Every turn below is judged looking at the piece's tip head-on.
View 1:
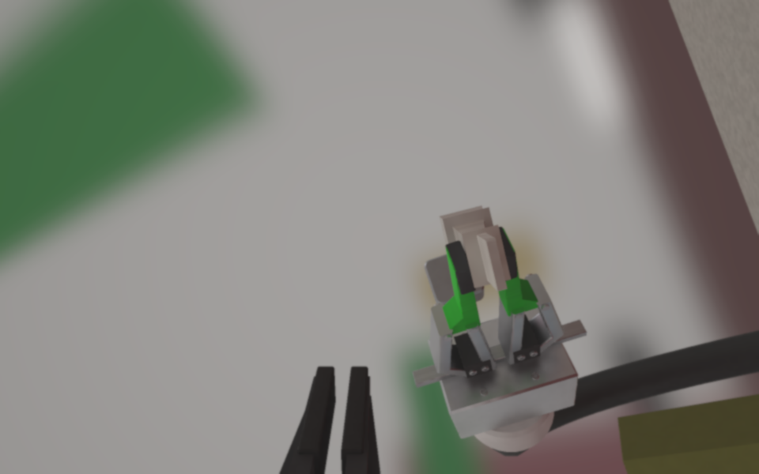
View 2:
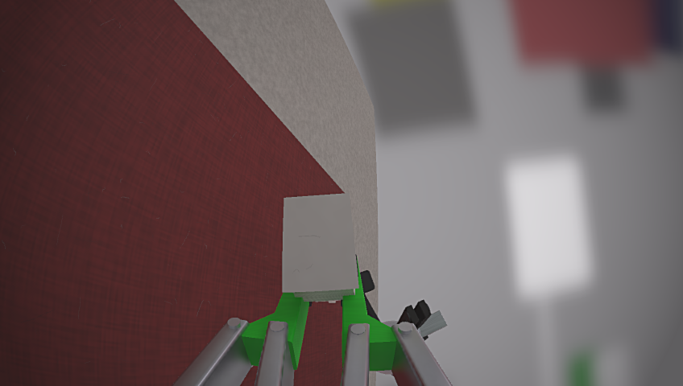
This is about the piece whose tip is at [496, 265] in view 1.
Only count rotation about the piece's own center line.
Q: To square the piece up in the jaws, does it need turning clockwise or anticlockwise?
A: anticlockwise

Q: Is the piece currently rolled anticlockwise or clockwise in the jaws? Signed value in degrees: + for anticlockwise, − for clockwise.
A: -4
